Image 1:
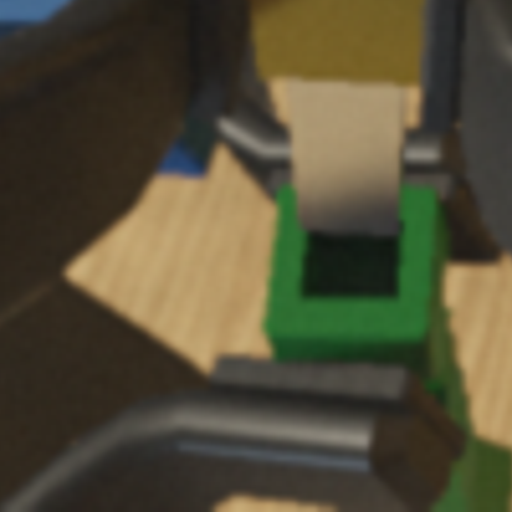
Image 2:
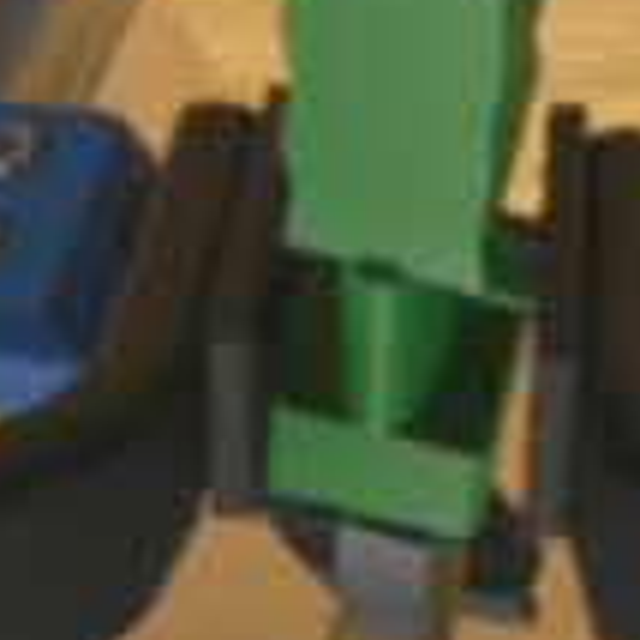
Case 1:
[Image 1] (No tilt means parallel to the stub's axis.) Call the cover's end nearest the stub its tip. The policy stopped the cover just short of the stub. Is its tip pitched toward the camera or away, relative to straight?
Its tip is pitched away from the camera.
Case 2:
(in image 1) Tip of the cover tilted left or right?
Left
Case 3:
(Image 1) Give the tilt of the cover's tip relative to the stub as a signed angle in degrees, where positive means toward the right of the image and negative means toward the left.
-6°
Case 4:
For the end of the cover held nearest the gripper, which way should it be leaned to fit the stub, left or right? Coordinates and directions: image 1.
left
